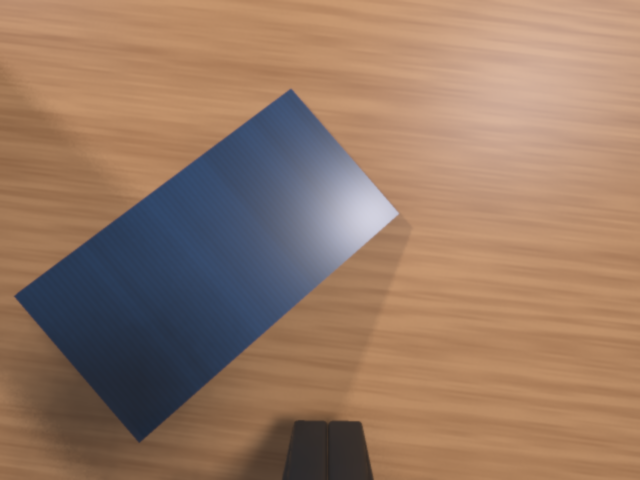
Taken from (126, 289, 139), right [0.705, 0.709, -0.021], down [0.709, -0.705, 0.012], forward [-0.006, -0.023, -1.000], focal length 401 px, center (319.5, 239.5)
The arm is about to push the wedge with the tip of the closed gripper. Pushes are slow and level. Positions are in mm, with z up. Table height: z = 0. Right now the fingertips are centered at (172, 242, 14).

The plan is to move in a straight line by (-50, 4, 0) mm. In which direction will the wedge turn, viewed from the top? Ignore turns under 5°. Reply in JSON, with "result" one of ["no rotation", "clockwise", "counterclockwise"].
{"result": "no rotation"}

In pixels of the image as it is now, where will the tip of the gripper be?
(224, 322)
